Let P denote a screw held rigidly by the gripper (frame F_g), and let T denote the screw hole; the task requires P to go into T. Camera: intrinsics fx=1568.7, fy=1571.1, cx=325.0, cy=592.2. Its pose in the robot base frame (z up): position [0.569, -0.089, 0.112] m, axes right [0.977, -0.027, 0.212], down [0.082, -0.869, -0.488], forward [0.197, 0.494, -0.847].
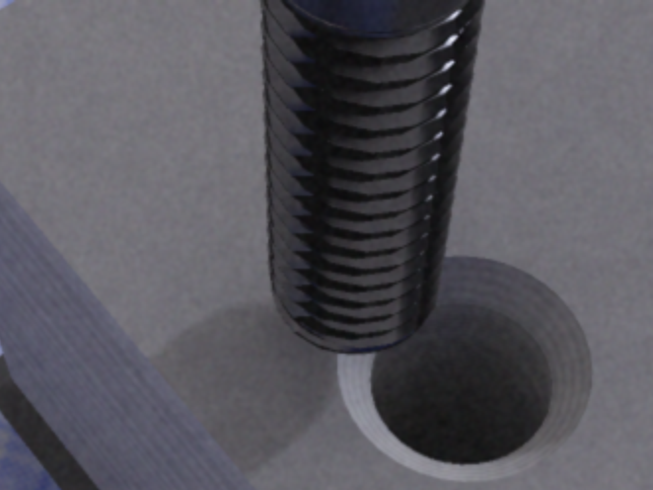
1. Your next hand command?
Move the screw 7.0 mm to the right and 3.3 mm toward the viewer. Then push it straight in.
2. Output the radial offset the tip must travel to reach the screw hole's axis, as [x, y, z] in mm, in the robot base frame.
[6.4, -4.3, 0.6]
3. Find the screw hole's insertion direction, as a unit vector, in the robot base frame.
[0.20, 0.15, -0.97]
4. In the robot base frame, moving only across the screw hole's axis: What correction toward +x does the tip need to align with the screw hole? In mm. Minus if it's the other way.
6.4
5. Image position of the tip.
[354, 283]
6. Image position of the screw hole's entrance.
[464, 365]
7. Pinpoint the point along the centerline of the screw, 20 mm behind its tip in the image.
[369, 45]
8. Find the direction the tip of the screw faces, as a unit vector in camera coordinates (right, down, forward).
[-0.02, 0.36, 0.93]
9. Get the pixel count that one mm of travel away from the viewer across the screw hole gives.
15.2
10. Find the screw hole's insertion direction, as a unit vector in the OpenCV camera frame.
[-0.02, 0.36, 0.93]
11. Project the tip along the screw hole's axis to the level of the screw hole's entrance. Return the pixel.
[352, 301]
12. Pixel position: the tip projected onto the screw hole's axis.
[468, 348]
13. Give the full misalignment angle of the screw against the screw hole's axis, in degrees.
0.1 degrees
